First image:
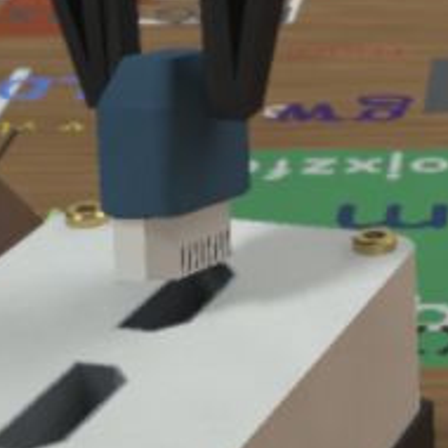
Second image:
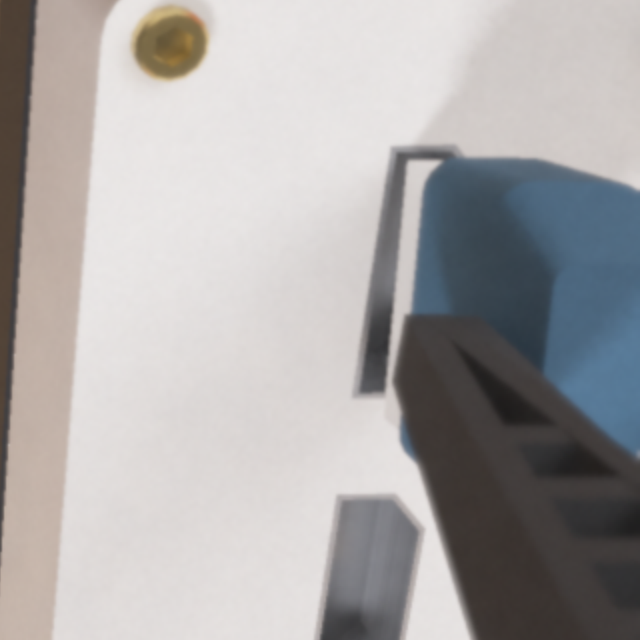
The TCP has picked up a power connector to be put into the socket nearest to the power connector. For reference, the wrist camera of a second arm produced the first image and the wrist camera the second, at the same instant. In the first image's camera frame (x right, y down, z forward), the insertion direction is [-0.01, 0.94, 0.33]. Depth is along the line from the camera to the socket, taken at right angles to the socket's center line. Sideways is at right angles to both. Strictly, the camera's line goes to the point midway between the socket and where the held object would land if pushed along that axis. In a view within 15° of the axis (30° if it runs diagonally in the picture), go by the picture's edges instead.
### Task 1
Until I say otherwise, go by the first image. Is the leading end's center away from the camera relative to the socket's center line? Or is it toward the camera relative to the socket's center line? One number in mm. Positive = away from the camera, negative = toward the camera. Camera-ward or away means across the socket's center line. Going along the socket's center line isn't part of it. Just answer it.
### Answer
0
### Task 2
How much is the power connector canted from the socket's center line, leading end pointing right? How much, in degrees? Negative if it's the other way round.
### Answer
-1
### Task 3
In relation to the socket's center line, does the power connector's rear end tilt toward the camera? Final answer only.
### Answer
No
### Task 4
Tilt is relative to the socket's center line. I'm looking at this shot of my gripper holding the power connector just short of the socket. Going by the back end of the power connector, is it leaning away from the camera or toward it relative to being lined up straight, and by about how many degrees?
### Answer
Away from the camera, 12°
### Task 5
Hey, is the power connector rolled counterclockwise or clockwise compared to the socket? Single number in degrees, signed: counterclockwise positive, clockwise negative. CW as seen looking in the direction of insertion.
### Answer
-1
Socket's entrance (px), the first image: x=183, y=295
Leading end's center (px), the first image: x=181, y=267
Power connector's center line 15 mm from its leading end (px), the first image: x=176, y=155
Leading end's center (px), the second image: x=437, y=291
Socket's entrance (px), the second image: x=420, y=275
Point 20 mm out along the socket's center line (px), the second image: x=529, y=377
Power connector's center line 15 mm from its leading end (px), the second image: x=511, y=332
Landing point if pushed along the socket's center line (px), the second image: x=418, y=273
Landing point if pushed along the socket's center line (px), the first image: x=182, y=294
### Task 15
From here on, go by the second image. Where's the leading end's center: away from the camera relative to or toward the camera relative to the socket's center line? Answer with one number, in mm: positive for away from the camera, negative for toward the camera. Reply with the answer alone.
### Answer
0
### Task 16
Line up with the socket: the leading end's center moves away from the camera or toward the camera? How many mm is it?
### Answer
0 mm
